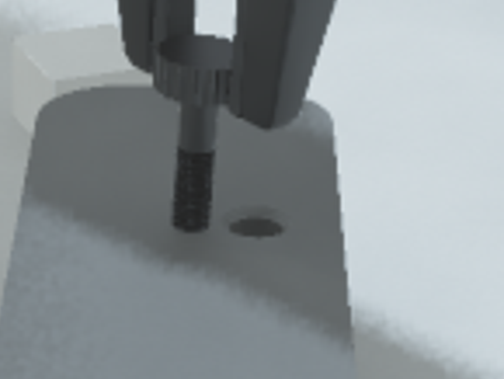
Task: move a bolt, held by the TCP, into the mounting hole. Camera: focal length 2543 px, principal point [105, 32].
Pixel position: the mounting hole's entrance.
[256, 221]
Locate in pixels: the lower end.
[190, 225]
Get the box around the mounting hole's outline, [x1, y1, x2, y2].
[229, 210, 283, 233]
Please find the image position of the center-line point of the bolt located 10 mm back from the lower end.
[197, 134]
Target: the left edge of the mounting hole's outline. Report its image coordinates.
[228, 221]
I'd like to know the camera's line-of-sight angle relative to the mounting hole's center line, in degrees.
65
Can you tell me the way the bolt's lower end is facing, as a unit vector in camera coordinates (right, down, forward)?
[-0.06, 0.93, 0.36]
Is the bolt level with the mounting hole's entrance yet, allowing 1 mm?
yes
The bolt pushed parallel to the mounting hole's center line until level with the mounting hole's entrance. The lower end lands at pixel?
[190, 227]
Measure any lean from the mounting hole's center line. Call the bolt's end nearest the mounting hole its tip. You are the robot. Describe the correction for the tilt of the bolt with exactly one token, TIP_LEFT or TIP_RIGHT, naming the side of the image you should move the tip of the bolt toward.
TIP_RIGHT
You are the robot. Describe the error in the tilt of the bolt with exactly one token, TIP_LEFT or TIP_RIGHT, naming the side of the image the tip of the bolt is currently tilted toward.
TIP_LEFT
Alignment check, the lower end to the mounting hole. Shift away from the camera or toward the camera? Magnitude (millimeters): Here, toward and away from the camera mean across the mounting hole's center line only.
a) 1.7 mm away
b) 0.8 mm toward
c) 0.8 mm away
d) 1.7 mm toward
a
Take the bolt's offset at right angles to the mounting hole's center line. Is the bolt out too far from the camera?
No
